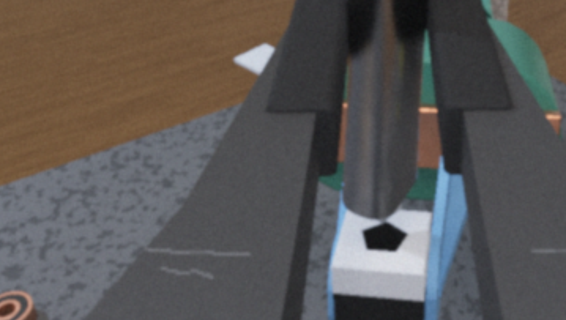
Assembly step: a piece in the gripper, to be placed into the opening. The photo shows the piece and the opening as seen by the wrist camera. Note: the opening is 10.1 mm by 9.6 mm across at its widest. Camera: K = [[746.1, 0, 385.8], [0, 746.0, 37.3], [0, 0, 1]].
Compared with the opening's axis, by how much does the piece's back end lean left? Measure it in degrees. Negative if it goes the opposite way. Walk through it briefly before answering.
Tip at (379, 206)
30 mm back along its center line: (384, 93)
If it were straight, that would be at (377, 80)
The difference has a component of 7.6 px right
At about 5.3 px/mm, that's 7.6 / 5.3 = 1.4 mm
Its back end leans asin(1.4 / 30) = 3° that way, so its tip points left
Final answer: -3
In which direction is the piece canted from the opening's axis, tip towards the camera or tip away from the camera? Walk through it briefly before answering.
Tip at (379, 206)
30 mm back along its center line: (384, 93)
If it were straight, that would be at (377, 80)
The difference has a component of 11.4 px towards the camera
At about 2.58 px/mm, that's 11.4 / 2.58 = 4.4 mm
Its back end leans asin(4.4 / 30) = 8° that way, so its tip points away from the camera
Final answer: away
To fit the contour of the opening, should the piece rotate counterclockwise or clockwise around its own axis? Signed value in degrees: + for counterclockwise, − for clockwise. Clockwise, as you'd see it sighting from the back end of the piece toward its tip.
19
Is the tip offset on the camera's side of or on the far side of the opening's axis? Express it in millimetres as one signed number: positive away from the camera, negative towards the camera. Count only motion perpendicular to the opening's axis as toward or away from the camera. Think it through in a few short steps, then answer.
Tip at (379, 206), opening at (383, 237)
Gap along the axis ≈ 5.9 mm
Pushed straight in, it lands at (379, 229)
Its miss has a component of 8.0 px away from the camera
Scale that way ≈ 3.16 px/mm
Offset = 8.0 / 3.16 = 2.5 mm
Final answer: 2.5
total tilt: 9°
